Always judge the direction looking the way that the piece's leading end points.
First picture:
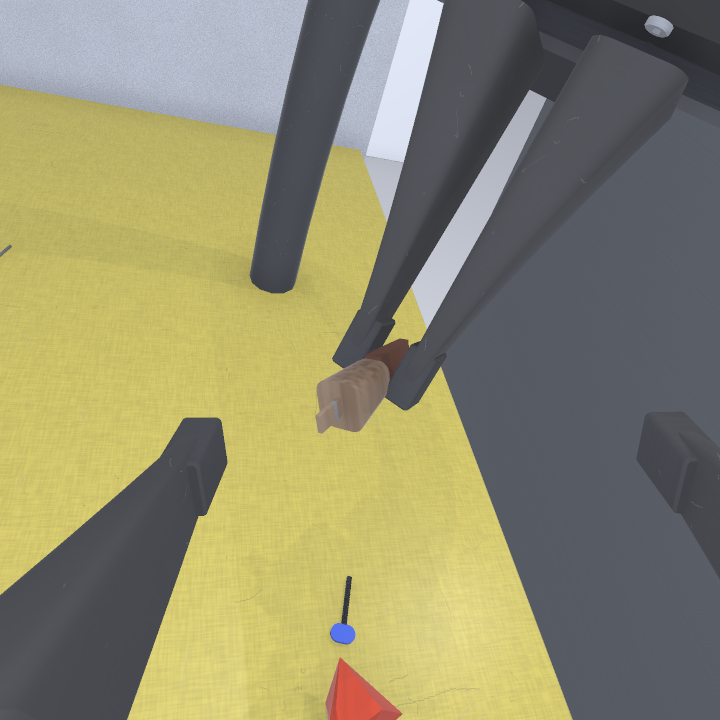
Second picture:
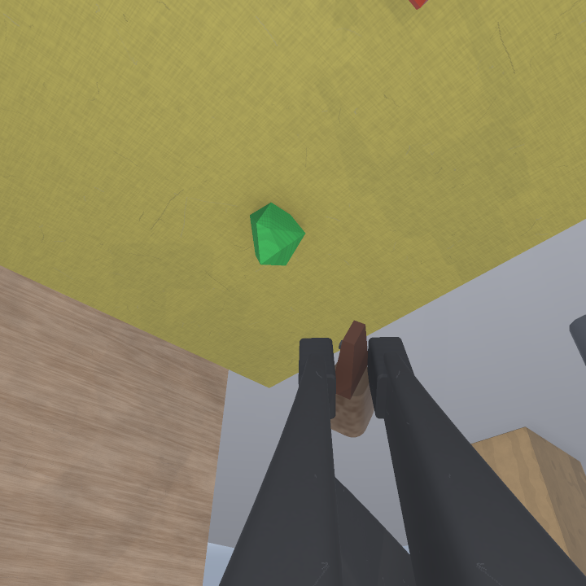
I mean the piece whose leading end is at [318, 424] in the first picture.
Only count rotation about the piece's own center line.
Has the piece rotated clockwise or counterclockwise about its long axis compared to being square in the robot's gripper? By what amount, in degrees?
clockwise, 27 degrees
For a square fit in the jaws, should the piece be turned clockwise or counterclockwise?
counterclockwise
